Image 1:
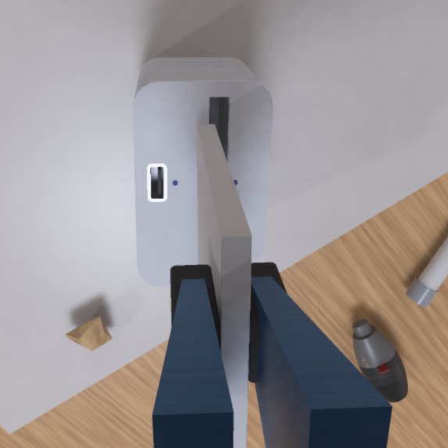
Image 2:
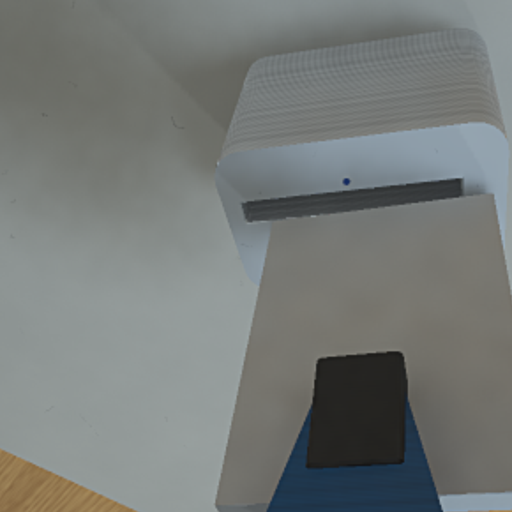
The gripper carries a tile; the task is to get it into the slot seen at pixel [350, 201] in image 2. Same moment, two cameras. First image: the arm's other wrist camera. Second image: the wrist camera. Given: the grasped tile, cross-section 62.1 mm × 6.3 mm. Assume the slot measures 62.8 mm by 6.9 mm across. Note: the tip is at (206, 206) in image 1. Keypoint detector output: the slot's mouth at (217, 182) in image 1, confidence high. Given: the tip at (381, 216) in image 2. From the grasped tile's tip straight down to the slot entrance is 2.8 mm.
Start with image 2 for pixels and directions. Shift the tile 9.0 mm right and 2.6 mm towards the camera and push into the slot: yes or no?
No. That move goes the wrong way. Move the tile 9.0 mm left and 2.6 mm towards the camera. Then slide it straight in.
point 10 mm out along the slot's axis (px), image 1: (219, 192)
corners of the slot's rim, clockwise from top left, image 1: (209, 97), (229, 97), (223, 258), (205, 258)
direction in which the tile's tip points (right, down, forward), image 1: [-0.02, -0.39, 0.92]
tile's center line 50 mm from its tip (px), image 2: (378, 343)
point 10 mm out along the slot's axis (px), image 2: (348, 222)
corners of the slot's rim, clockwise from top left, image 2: (240, 202), (462, 178), (462, 200), (246, 223)
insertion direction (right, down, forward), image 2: [0.06, -0.77, 0.64]
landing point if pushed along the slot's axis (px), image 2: (381, 210)
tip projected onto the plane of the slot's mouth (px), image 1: (205, 204)
